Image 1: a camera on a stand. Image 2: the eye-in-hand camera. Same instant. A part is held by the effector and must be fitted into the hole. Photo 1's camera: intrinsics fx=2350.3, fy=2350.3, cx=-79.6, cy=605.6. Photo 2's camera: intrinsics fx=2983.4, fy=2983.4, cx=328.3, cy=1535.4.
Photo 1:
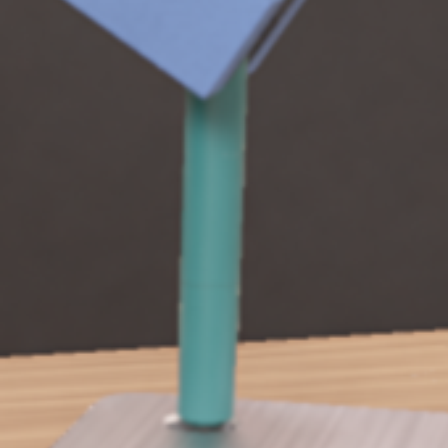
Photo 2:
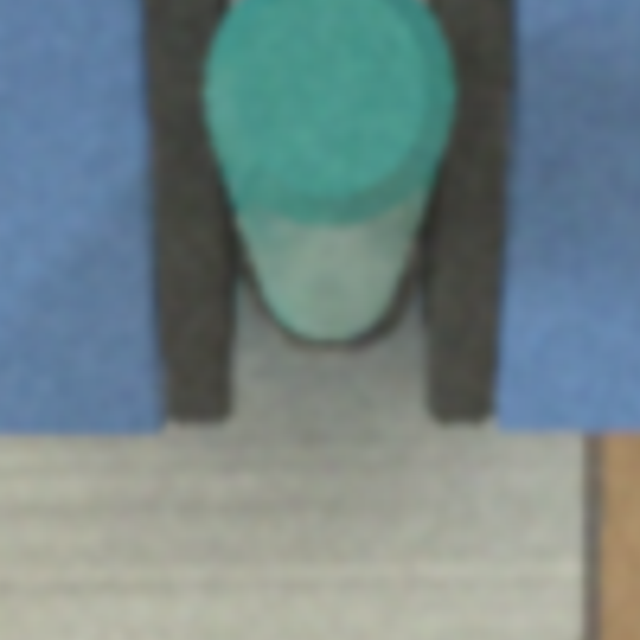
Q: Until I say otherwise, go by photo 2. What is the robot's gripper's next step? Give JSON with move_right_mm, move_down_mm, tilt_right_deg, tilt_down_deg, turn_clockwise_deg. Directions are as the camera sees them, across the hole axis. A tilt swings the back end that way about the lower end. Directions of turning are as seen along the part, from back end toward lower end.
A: {"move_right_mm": 0.1, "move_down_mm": -0.4, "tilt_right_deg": 0, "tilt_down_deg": 0, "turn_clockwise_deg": 0}
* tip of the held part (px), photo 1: (205, 421)
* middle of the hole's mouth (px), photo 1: (201, 422)
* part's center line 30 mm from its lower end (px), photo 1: (215, 111)
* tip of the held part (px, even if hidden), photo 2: (328, 267)
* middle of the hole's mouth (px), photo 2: (329, 256)
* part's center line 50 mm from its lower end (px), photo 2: (329, 132)
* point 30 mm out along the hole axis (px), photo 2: (330, 189)
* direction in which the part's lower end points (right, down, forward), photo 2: [0.00, -0.33, 0.94]
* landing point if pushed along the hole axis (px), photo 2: (328, 267)
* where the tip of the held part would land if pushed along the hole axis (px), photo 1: (205, 423)
